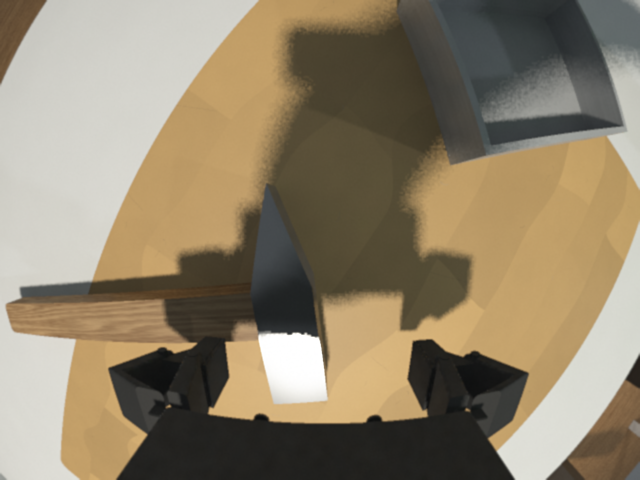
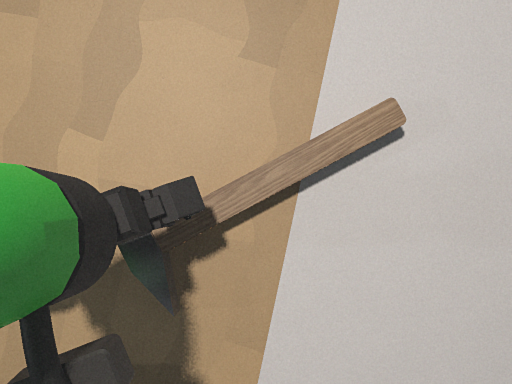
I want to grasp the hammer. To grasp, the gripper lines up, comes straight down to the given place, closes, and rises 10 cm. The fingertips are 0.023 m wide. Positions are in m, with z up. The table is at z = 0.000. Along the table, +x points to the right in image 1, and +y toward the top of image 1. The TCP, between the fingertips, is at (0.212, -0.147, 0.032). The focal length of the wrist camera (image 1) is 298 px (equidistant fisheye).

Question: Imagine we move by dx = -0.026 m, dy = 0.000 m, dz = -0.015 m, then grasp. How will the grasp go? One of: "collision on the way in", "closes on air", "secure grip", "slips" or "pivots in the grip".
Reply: collision on the way in
